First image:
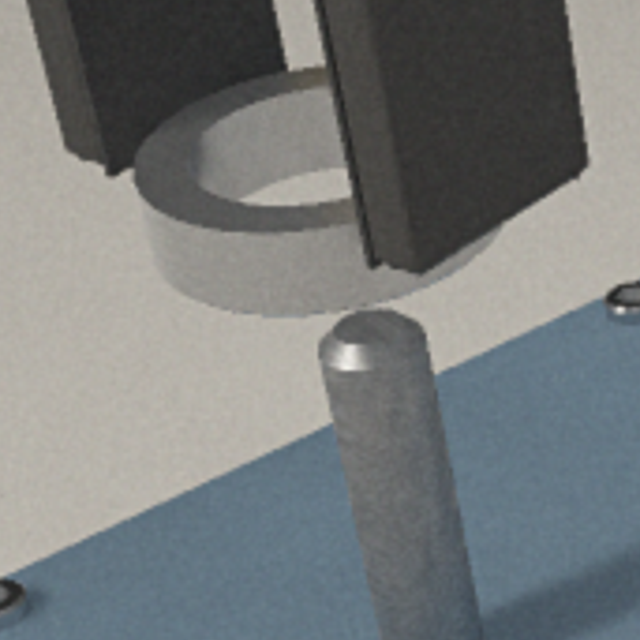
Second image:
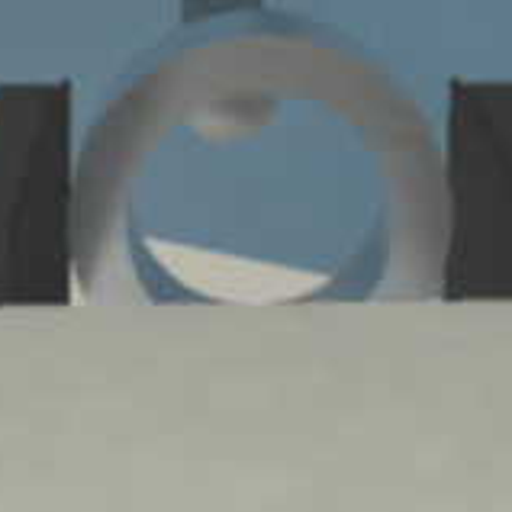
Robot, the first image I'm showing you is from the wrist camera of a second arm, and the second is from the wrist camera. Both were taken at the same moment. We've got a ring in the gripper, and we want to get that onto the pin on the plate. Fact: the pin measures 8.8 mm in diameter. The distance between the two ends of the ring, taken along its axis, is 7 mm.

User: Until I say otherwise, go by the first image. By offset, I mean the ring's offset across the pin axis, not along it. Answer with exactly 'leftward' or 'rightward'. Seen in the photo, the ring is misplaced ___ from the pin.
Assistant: leftward

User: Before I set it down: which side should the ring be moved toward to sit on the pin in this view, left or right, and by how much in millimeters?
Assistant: Right, 1.1 millimeters

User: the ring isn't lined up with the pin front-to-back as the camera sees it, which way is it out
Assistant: forward, toward the camera
